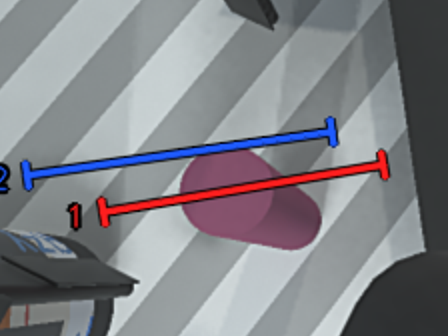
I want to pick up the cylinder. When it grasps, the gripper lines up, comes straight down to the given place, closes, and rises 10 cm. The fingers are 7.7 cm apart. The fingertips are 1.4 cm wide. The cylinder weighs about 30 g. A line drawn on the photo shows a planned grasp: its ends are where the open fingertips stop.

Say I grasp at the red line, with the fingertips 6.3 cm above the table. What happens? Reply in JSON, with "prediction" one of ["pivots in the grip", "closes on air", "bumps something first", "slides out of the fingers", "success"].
{"prediction": "success"}
